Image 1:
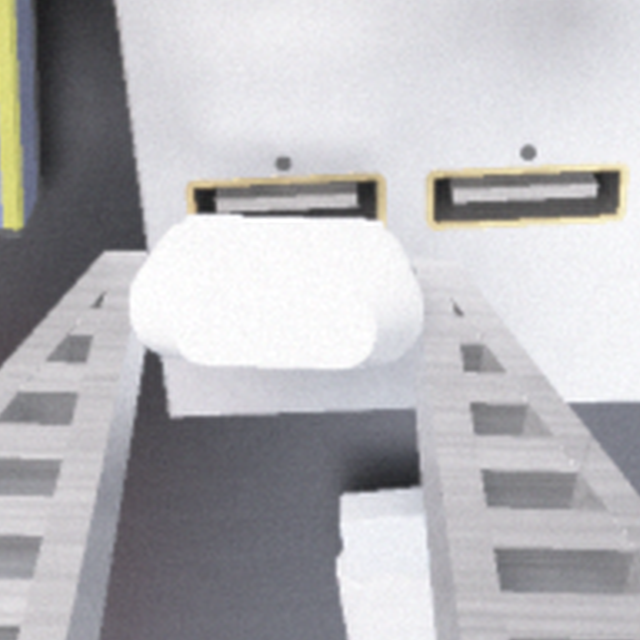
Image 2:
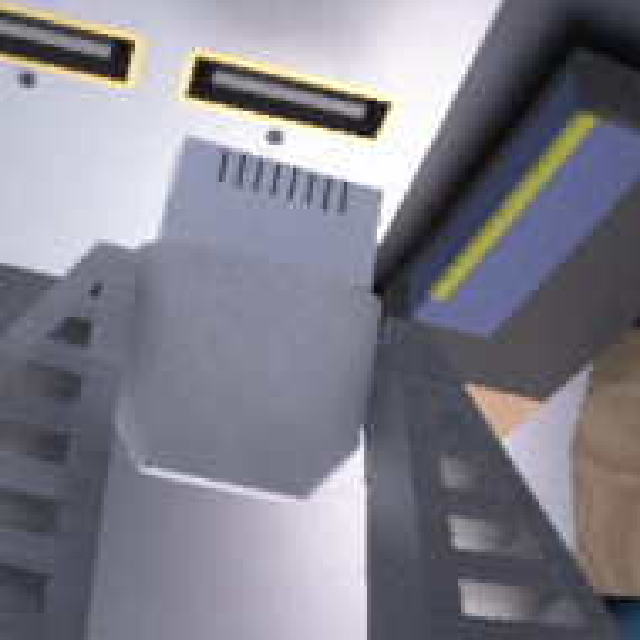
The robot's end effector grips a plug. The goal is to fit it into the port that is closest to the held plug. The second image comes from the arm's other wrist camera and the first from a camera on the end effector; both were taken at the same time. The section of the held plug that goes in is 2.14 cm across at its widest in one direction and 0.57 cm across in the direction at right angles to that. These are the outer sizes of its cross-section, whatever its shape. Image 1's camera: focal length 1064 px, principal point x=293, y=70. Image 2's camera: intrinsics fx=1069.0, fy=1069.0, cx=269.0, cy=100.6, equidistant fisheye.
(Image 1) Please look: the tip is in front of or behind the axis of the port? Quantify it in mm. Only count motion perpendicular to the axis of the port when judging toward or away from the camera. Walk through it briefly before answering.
Image 1: tip at x=284, y=243, port at x=286, y=206
Image 2: tip at x=280, y=171, port at x=288, y=99
Let g be the gap along the axis, d the offset away from image 1's camera, and s the offset to the right in image 1
s ≈ -0.1 mm
In image 1 it looks 4.0 mm out along the axis: 0.51 g + 0.86 d = 4.0
In image 2 it looks 7.5 mm out along the axis: 0.68 g - 0.7 d - 0.21 s = 7.5
Solving: g = 9.8 mm, d = -1.2 mm
=> In front, 1.2 mm
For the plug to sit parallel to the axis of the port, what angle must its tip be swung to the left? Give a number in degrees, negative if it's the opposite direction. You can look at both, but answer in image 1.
1
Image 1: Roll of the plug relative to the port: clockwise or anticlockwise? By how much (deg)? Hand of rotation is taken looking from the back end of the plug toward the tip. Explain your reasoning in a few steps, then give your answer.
Across its tip, its midline runs from x=188, y=240 to x=380, y=245
Matched to the port, that would run from x=188, y=247 to x=379, y=238
So it's rolled about 4° clockwise
=> Clockwise, 4 degrees
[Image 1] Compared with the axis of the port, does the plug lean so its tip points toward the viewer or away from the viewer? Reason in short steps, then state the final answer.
If it were straight, the plug would be seen about 33° from end-on
It's seen about 12° from end-on
Its back end leans 33 - 12 = 21° toward the viewer, so its tip points away from the viewer
=> Away
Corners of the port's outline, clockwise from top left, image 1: x=192, y=187, x=377, y=179, x=379, y=225, x=197, y=233
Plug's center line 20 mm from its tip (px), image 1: x=278, y=288
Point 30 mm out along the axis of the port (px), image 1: x=280, y=371
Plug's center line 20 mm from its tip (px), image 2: x=245, y=357
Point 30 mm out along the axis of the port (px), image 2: x=268, y=325
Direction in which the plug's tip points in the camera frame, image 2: [0.17, -0.88, 0.45]
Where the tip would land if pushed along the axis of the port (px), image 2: x=286, y=107
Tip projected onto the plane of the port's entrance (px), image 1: x=285, y=198
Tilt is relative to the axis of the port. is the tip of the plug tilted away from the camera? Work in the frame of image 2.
no
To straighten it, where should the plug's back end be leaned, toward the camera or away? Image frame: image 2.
It should be leaned toward the camera.
